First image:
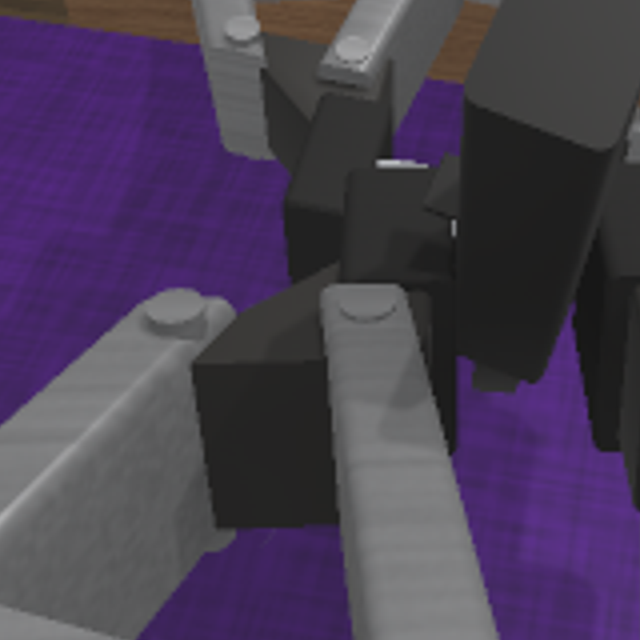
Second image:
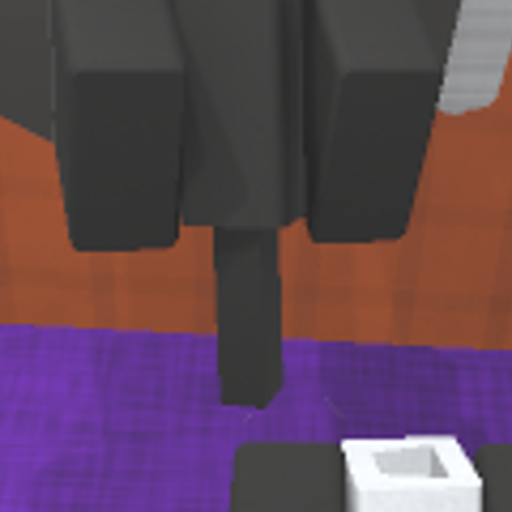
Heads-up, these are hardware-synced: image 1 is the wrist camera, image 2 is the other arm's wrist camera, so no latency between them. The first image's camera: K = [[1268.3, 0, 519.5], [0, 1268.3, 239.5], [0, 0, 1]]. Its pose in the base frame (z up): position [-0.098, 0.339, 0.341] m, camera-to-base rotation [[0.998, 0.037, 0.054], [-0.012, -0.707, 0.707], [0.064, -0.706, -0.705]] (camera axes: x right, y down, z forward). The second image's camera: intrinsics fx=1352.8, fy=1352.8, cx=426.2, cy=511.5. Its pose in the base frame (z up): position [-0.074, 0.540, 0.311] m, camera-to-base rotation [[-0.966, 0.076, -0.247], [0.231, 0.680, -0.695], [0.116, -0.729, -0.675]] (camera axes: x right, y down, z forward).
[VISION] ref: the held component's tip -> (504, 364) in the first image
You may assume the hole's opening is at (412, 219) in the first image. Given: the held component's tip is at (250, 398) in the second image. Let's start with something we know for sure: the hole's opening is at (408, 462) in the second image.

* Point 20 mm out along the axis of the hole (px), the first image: (409, 152)
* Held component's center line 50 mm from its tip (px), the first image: (536, 202)
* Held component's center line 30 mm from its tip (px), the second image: (240, 85)
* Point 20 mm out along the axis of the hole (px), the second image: (409, 238)
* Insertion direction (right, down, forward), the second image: [-0.01, 0.94, 0.33]
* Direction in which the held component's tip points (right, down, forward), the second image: [-0.01, 0.94, 0.33]
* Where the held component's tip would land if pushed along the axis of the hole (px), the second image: (251, 416)
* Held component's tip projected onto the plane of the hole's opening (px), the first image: (503, 368)

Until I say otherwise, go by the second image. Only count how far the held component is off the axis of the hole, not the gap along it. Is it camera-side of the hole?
No.

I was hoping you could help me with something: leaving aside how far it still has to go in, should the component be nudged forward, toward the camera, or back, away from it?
forward

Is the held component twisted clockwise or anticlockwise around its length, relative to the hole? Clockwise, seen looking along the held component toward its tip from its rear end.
Clockwise

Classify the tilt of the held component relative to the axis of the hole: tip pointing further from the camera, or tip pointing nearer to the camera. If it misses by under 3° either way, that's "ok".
ok

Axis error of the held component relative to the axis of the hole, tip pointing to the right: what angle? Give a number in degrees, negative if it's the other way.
0

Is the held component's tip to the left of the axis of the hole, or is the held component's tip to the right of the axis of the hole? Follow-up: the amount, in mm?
Left, 15 mm

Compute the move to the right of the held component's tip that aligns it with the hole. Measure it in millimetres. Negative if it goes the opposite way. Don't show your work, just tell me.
15

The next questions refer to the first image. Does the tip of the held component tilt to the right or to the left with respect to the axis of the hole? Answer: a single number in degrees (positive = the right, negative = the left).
0

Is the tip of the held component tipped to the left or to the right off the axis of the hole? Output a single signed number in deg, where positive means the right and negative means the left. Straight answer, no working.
0
